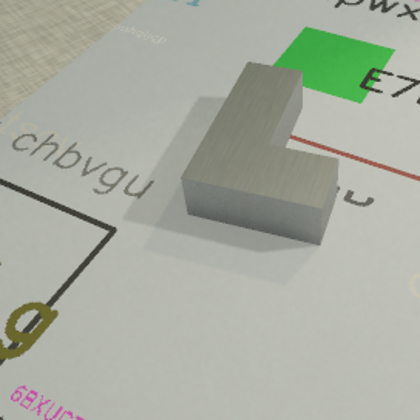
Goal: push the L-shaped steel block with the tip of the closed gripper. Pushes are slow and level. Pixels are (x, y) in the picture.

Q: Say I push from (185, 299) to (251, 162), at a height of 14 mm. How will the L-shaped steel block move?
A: It slides along with almost no turn.
